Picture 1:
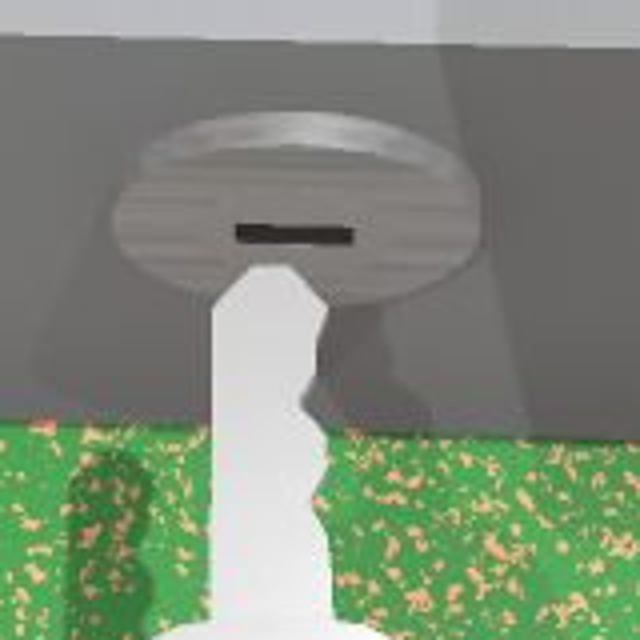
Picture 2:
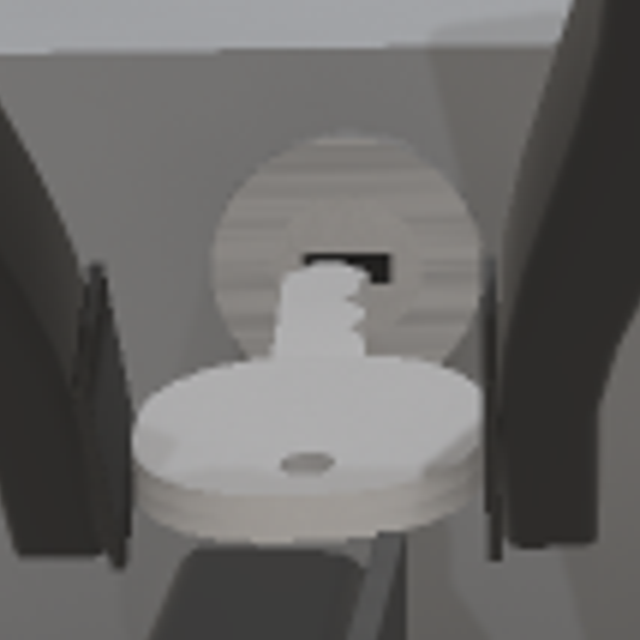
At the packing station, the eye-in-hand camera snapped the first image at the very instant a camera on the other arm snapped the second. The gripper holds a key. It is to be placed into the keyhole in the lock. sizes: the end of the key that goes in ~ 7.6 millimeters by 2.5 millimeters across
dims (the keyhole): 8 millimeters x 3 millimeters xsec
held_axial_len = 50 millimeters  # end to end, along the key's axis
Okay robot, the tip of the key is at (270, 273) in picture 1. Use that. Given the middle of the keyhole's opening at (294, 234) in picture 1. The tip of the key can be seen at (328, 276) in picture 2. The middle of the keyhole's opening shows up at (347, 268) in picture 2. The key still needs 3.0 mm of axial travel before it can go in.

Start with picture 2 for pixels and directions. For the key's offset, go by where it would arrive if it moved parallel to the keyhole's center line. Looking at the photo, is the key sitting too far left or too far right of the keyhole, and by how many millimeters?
Too far left, 1.5 mm
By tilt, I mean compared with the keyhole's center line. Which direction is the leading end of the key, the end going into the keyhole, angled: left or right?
left
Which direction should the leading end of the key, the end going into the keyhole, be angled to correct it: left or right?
right
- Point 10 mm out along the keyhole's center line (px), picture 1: (289, 373)
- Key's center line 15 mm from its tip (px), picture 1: (271, 489)
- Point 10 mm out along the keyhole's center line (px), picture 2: (340, 307)
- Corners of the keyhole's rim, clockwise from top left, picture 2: (302, 254), (391, 252), (392, 283), (303, 285)
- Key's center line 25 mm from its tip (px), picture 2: (318, 383)
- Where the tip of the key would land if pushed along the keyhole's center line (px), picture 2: (330, 265)
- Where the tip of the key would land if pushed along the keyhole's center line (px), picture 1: (272, 231)
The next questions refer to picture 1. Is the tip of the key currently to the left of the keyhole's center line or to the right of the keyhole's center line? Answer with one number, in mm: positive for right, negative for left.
-1.5
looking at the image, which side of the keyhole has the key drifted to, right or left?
left
